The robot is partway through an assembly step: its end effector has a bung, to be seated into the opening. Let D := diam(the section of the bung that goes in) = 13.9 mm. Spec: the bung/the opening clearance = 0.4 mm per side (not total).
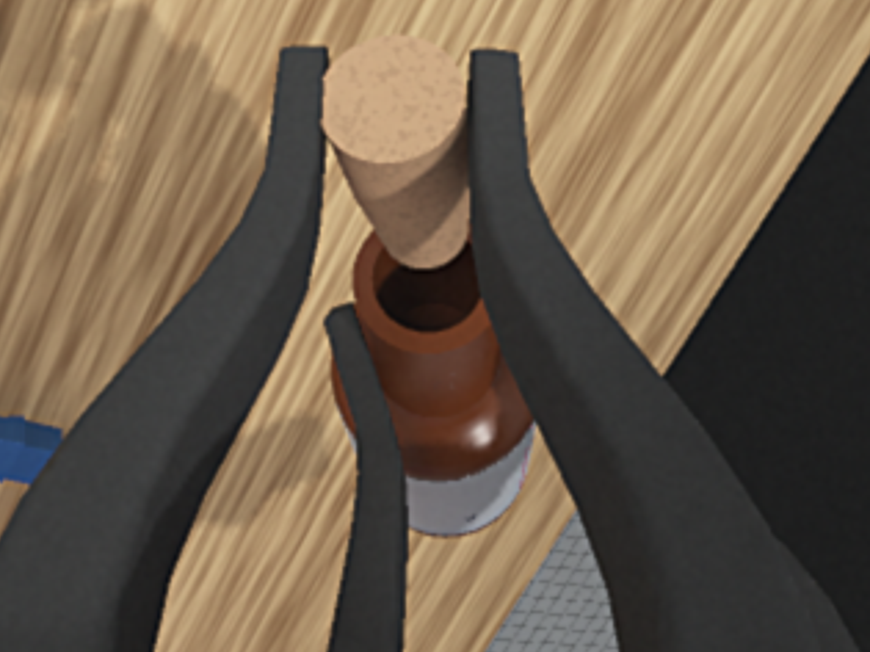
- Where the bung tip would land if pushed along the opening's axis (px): (427, 264)
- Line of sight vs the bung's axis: 25°
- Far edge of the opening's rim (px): (423, 225)
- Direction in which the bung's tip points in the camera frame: [0.15, 0.55, 0.82]
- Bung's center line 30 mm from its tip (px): (392, 104)
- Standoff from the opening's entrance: 13 mm
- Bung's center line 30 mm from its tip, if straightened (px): (413, 109)
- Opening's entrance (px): (428, 277)
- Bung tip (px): (424, 226)
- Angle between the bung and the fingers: 77°
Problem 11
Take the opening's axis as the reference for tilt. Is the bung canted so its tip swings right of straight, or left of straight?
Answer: Right
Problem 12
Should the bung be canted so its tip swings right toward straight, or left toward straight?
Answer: Left
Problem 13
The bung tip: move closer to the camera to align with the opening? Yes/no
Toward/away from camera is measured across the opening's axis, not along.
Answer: Yes
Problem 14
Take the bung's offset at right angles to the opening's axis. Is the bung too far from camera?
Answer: Yes
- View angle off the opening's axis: 20°
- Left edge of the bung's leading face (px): (381, 231)
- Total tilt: 4°
